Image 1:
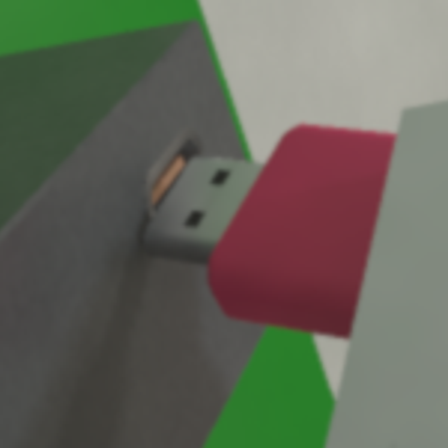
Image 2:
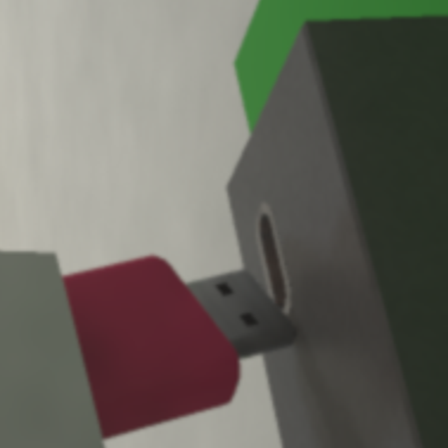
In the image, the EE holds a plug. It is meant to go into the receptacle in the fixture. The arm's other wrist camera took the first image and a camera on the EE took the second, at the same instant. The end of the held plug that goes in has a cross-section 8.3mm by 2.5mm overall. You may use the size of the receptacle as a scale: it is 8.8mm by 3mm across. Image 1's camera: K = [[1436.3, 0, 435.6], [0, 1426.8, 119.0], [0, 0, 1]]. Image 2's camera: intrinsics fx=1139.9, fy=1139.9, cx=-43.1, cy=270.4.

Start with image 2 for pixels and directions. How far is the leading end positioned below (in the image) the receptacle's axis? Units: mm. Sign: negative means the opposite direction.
4

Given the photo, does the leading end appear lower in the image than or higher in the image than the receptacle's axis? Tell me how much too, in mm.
lower, 4 mm

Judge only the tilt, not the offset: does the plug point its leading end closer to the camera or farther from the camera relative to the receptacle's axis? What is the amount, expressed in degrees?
farther, 14 degrees

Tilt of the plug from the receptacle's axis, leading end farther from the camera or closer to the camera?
farther

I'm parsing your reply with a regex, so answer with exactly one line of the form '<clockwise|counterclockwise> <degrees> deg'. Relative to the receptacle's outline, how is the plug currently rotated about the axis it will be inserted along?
counterclockwise 20 deg

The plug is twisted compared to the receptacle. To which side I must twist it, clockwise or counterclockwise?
Clockwise

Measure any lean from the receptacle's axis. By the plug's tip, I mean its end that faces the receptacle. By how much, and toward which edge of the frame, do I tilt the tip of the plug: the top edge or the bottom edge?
10° toward the bottom edge

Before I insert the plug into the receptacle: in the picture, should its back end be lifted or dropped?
Lifted

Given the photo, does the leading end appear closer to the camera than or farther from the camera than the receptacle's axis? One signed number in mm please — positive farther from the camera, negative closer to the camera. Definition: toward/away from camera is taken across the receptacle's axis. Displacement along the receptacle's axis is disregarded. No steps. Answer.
-2

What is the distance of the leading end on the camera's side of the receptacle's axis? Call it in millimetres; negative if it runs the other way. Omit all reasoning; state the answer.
2
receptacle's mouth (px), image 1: [177, 179]
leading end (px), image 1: [172, 204]
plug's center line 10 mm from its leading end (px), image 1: [301, 222]
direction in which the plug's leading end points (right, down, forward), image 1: [-0.90, -0.09, 0.43]
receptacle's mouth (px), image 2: [273, 261]
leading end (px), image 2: [268, 306]
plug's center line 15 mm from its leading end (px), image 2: [103, 348]
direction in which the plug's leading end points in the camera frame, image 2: [0.93, -0.21, 0.31]
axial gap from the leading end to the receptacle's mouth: 1 mm
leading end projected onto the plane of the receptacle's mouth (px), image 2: [283, 305]
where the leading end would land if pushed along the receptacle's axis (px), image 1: [155, 207]
